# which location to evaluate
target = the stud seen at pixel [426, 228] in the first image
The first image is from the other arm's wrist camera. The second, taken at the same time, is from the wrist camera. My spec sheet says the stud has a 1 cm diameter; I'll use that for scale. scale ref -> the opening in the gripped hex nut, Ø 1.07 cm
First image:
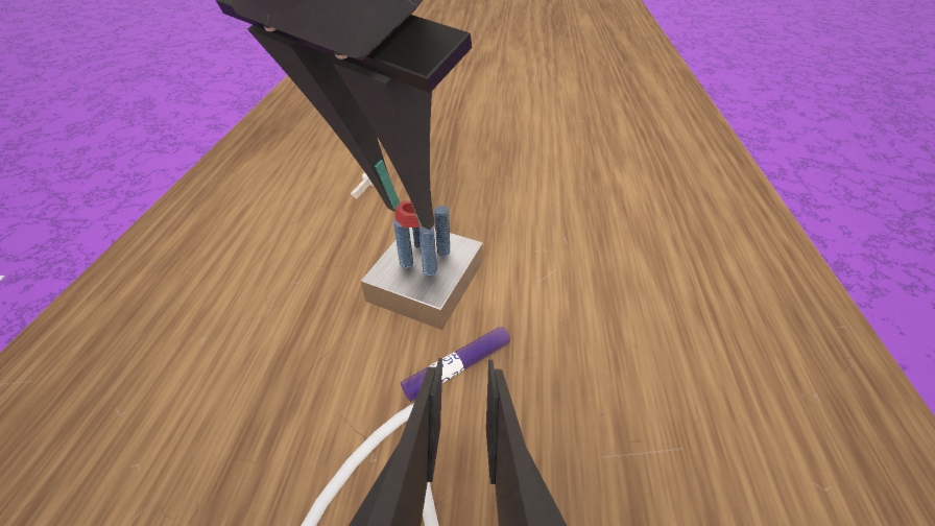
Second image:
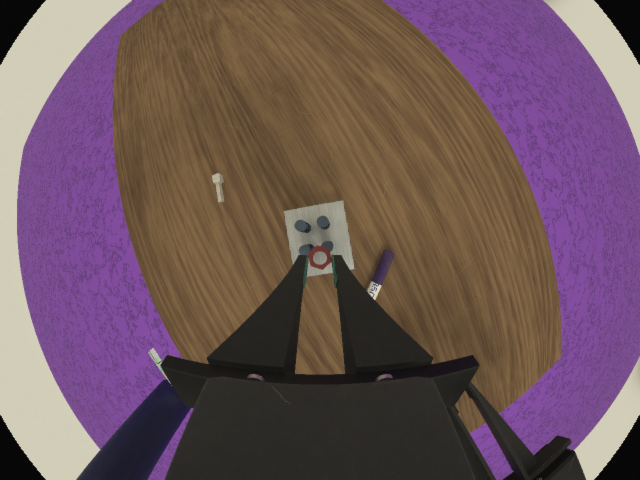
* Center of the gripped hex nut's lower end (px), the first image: (410, 220)
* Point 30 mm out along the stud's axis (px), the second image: (325, 248)
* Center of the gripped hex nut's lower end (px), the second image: (319, 258)
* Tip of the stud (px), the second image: (326, 247)
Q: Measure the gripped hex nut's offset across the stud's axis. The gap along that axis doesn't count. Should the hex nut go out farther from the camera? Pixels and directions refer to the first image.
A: Yes
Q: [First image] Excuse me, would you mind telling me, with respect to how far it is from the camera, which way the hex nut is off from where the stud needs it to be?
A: Too near the camera
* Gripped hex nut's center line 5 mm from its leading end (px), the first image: (411, 213)
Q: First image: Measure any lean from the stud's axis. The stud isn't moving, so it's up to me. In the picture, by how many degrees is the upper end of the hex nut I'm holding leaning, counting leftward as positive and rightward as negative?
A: -8°
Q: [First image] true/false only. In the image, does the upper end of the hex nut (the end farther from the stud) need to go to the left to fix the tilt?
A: true
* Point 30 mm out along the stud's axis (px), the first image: (423, 188)
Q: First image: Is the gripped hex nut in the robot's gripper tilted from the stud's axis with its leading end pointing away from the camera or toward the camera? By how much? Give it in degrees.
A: Toward, 4°
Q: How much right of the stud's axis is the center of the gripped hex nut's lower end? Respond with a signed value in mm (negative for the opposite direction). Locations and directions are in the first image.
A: -9
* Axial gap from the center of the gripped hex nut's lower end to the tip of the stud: 10 mm
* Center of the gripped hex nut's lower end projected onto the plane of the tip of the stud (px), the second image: (320, 257)
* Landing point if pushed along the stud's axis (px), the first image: (412, 232)
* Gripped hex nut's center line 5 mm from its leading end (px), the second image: (319, 257)
